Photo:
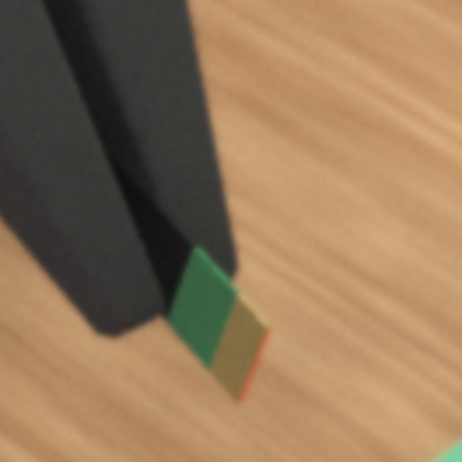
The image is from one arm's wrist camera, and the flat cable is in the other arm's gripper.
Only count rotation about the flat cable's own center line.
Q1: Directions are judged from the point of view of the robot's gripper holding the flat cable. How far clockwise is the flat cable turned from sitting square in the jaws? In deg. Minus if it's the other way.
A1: -22

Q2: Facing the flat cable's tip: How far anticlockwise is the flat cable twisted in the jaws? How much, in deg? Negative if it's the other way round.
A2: -22

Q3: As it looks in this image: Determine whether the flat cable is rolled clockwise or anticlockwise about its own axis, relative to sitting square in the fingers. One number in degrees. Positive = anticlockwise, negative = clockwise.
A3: -22
